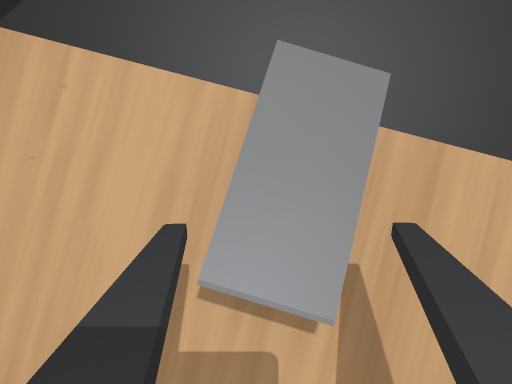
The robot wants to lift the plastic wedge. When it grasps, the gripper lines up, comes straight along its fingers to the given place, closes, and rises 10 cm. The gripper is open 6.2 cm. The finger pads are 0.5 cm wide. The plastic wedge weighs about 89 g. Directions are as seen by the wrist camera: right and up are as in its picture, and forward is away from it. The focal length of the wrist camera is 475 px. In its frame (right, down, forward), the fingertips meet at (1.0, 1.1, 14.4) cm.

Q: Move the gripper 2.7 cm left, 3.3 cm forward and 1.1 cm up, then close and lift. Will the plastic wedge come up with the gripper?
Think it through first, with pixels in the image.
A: Open fingertips: (126, 191) and (293, 191)
Their height above the table: 2.8 cm
Way in: clear.
Between the pads: nothing. They close 0.3 cm to the side of it.
Answer: No.

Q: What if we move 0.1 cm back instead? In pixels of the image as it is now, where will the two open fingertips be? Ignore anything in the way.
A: (186, 229) and (393, 229)

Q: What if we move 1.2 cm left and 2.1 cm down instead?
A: (147, 298) and (352, 297)

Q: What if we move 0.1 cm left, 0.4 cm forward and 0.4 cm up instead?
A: (185, 214) and (384, 213)

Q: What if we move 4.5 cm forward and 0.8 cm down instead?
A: (203, 241) and (359, 241)
